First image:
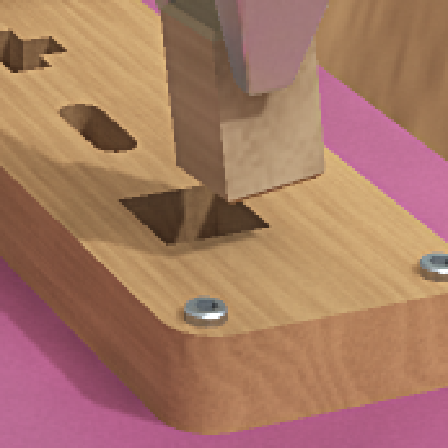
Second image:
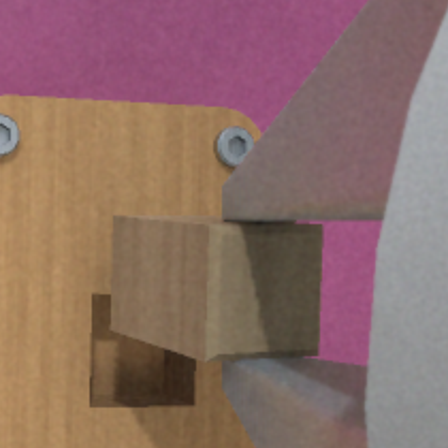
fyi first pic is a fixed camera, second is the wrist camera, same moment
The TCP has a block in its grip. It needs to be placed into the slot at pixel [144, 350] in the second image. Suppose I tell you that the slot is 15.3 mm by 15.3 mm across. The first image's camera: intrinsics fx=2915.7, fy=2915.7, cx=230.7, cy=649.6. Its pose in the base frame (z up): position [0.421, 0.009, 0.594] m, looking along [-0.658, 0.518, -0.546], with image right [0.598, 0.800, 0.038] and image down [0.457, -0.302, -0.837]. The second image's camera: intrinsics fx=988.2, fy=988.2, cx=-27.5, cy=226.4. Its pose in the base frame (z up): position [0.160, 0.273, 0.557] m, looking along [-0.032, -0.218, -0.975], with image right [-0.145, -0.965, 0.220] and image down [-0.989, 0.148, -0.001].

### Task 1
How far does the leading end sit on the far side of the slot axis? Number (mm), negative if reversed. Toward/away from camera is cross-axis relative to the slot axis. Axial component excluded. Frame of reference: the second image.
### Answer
-4
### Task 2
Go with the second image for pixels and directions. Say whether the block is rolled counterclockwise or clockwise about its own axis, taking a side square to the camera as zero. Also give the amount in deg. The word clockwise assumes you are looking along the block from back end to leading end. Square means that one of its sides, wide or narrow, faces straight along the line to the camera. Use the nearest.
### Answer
Counterclockwise, 11°
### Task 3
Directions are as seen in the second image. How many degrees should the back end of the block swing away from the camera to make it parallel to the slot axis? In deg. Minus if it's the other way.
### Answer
-7
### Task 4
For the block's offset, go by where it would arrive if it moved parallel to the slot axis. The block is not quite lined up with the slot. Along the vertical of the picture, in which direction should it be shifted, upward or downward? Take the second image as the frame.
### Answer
Downward
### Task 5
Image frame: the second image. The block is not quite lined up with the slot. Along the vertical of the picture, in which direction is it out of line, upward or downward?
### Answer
Upward
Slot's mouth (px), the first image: [193, 213]
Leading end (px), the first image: [251, 175]
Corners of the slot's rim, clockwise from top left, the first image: [117, 199], [219, 182], [271, 226], [167, 245]
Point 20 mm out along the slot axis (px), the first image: [198, 71]
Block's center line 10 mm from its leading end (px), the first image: [244, 102]
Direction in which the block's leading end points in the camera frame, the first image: [0.09, 0.83, 0.55]
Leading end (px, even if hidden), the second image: [158, 271]
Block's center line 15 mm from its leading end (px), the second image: [226, 284]
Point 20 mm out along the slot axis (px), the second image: [210, 371]
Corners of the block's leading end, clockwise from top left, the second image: [115, 222], [202, 222], [199, 318], [113, 321]
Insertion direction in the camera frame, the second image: [-0.22, 0.00, 0.98]
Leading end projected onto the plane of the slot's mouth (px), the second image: [129, 268]
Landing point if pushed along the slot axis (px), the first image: [247, 243]
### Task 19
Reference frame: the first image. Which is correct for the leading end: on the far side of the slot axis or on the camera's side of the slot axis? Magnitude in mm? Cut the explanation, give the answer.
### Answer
Camera's side, 9 mm
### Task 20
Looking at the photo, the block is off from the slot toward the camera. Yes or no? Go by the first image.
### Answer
Yes
